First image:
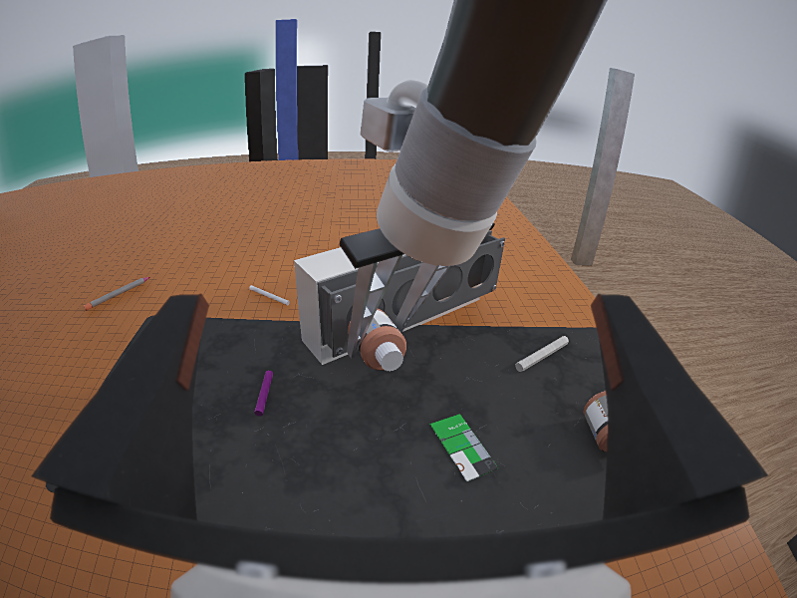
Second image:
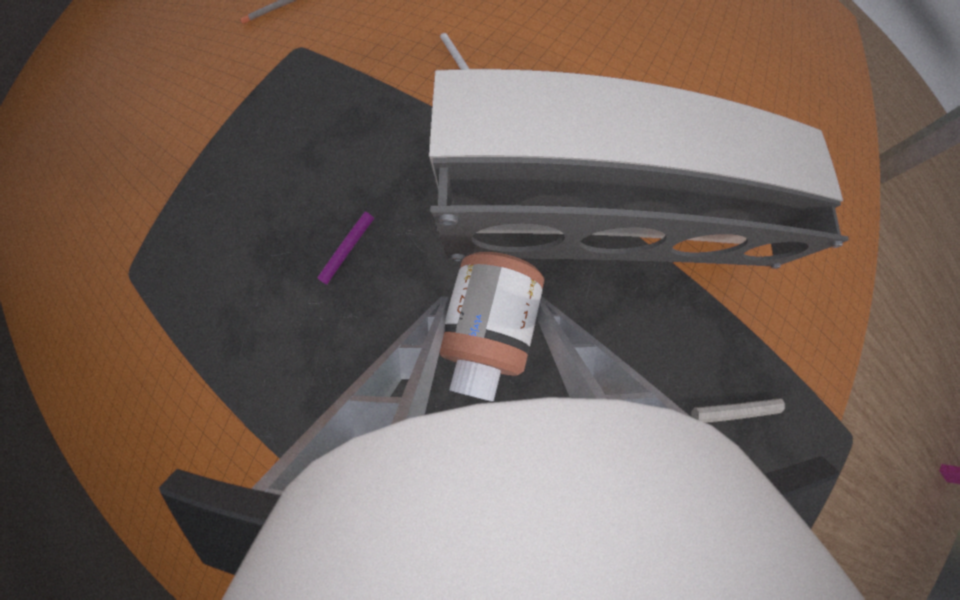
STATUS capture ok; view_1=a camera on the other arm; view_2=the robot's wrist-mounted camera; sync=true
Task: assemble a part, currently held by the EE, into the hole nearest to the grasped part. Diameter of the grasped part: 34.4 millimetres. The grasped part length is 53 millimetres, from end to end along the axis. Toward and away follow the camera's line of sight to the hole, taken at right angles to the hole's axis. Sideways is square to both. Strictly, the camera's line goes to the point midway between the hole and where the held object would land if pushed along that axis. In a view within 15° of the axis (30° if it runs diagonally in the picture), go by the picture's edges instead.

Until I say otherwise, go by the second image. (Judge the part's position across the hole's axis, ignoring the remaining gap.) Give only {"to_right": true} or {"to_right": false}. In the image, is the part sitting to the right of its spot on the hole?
{"to_right": false}

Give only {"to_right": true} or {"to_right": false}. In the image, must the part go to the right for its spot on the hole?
{"to_right": true}

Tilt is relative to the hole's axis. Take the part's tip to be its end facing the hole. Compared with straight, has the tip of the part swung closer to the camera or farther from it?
farther

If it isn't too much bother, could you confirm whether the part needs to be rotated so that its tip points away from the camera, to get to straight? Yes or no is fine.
No

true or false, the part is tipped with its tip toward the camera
false

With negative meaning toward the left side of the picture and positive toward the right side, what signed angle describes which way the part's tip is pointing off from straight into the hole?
+13.6°

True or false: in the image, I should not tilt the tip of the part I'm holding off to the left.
False
